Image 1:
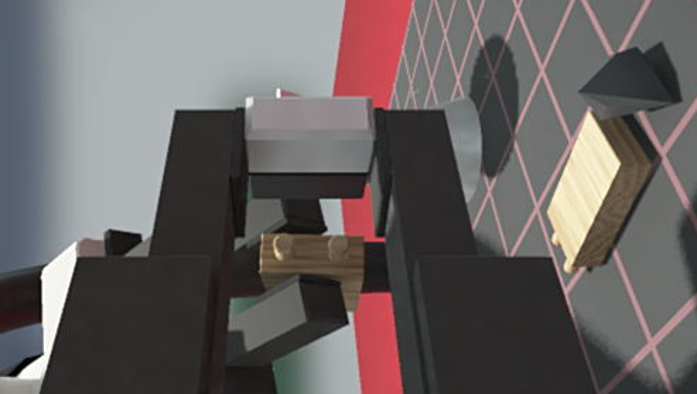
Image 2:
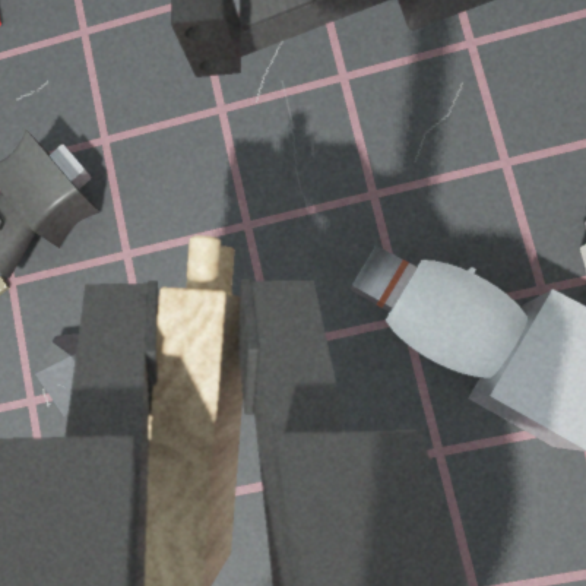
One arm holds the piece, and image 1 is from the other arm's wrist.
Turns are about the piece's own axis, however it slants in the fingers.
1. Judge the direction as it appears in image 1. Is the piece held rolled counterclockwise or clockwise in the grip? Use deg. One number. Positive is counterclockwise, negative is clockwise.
-14

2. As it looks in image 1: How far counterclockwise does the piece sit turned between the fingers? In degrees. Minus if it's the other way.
-14

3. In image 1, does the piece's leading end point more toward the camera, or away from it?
toward

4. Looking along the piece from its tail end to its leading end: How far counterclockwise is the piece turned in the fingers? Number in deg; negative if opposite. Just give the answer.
14
